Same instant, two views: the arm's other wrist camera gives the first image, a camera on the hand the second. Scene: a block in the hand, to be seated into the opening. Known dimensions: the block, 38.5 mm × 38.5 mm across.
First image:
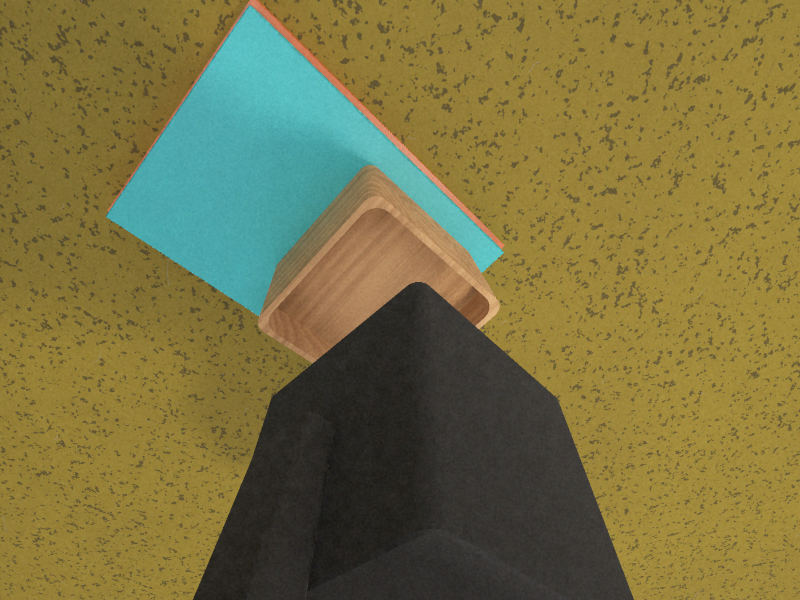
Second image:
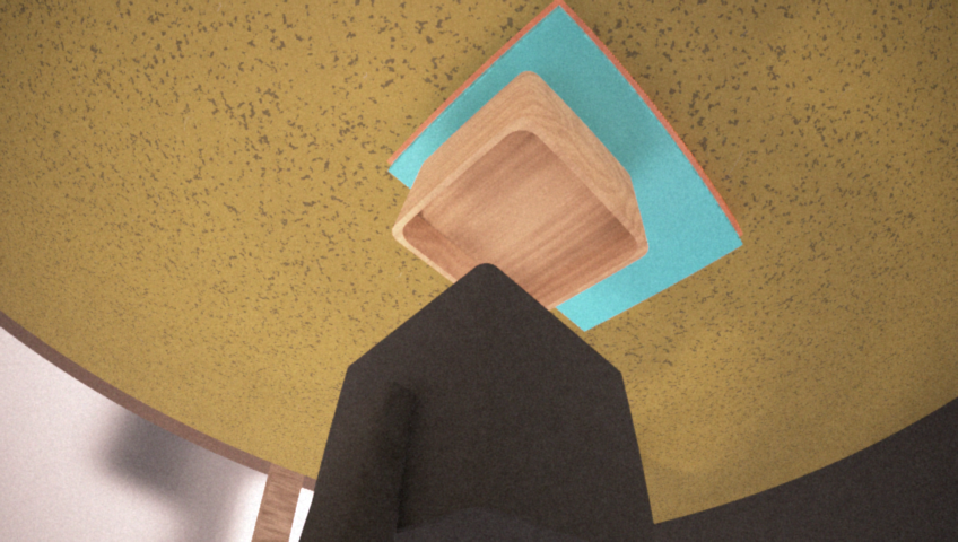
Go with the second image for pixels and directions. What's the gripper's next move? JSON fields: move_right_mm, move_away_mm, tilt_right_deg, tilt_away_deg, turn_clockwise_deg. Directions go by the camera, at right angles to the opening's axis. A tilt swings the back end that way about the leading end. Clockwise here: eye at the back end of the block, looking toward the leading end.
{"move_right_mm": 3.7, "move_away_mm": -3.5, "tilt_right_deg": -6, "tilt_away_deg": 6, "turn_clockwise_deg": -1}
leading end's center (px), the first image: (414,401)
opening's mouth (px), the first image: (381,315)
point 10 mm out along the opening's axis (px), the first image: (383,337)
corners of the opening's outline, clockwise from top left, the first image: (375,199), (496,307), (385,404), (261,324)
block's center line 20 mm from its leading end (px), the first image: (417,505)
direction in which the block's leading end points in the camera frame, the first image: [0.00, -0.57, 0.82]
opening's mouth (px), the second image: (519,240)
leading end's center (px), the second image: (484,375)
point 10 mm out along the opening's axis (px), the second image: (516,269)
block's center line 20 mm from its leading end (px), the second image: (482,471)
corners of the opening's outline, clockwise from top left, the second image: (395,233), (523,121), (644,249), (515,324)
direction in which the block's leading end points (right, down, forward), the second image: [0.03, -0.61, 0.79]
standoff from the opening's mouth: 36.3 mm
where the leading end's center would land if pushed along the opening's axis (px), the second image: (502,249)
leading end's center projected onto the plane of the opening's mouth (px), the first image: (396,303)

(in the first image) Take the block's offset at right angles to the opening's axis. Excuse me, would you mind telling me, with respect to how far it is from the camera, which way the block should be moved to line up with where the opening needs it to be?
Farther from the camera

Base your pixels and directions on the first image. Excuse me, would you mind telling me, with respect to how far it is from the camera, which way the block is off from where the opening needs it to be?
Too near the camera
